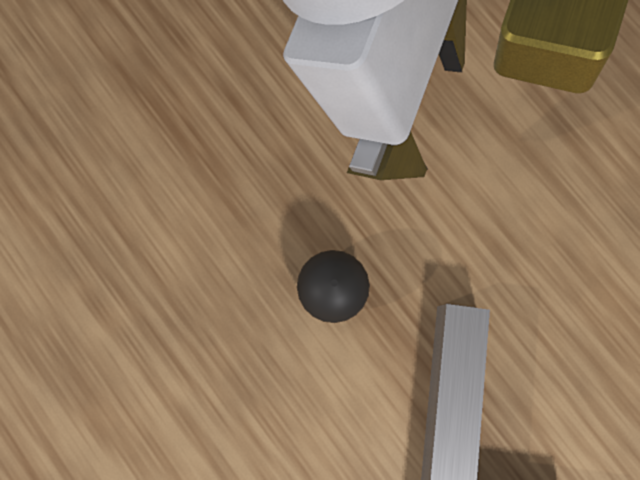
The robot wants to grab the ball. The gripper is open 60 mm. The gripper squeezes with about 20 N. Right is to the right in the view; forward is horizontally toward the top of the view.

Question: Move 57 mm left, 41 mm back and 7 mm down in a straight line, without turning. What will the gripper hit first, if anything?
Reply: Nothing
